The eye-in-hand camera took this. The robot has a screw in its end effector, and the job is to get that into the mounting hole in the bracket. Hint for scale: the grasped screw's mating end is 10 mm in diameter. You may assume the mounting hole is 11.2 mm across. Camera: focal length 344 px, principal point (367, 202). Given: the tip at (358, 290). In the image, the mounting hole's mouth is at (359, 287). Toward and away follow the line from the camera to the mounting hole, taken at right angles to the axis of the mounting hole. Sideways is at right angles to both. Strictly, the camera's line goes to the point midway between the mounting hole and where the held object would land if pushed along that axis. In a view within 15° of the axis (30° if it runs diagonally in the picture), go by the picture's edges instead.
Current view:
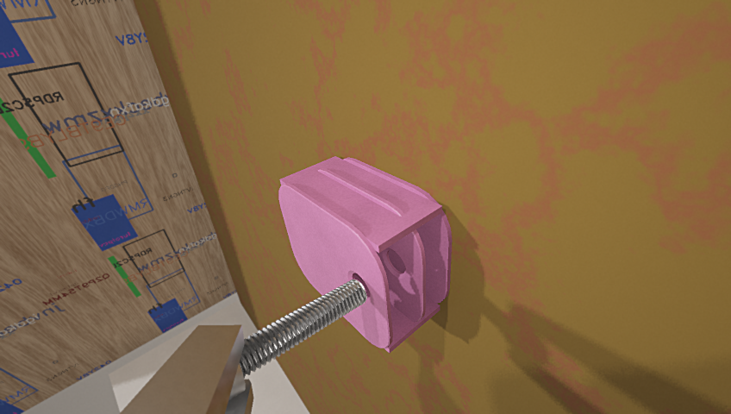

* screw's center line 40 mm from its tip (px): (260, 348)
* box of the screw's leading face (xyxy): [350, 278, 367, 302]
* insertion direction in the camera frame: [0.76, -0.41, 0.50]
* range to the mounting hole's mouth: 13.8 cm
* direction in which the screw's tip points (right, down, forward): [0.72, -0.26, 0.64]
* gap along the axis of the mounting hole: 2.9 mm
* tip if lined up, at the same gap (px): (353, 290)
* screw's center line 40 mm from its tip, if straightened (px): (260, 358)
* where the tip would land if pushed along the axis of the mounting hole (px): (364, 286)

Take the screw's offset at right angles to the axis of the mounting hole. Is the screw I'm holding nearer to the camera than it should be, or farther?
It's nearer than it should be.

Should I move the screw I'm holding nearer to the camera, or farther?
I should move it farther.

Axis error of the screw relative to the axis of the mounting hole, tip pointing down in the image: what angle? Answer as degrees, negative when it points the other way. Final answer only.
+4

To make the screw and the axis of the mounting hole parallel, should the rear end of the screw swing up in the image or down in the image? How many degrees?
down, 4°

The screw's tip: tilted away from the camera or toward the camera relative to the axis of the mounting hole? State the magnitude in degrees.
away, 11°
